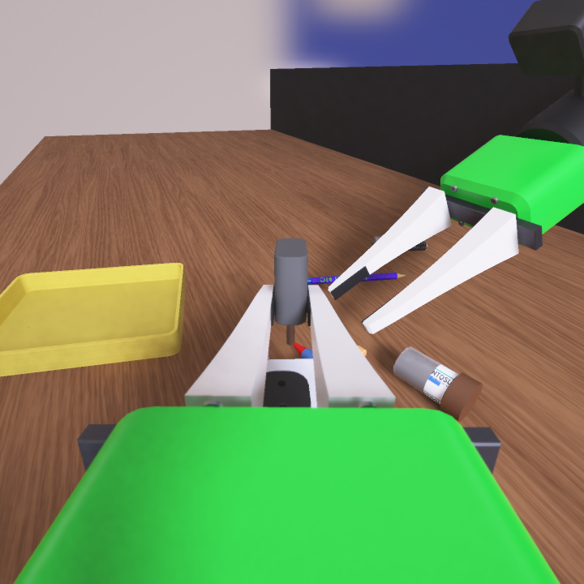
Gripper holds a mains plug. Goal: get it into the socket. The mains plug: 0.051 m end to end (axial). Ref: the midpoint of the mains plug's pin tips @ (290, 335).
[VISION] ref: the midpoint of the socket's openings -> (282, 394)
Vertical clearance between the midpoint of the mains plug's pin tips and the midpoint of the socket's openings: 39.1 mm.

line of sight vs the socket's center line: 42°
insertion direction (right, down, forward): [-0.02, 0.85, 0.52]
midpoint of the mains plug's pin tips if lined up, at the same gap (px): (283, 343)
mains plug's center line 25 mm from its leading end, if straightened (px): (291, 297)
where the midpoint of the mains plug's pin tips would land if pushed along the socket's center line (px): (289, 385)
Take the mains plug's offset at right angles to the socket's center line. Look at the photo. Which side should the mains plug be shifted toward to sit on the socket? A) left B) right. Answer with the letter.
A
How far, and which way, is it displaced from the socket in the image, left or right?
4.0 mm right
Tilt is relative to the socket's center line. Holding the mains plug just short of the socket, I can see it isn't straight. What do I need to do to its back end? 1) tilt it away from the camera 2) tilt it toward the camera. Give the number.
2
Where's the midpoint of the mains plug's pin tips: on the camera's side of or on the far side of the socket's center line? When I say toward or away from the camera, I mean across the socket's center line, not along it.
far side
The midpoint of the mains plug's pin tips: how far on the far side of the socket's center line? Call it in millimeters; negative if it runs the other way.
7.4
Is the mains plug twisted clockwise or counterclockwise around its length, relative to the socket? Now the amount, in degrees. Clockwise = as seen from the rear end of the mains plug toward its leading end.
3° clockwise
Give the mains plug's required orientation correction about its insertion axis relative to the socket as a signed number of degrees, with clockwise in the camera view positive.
-3°
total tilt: 10°
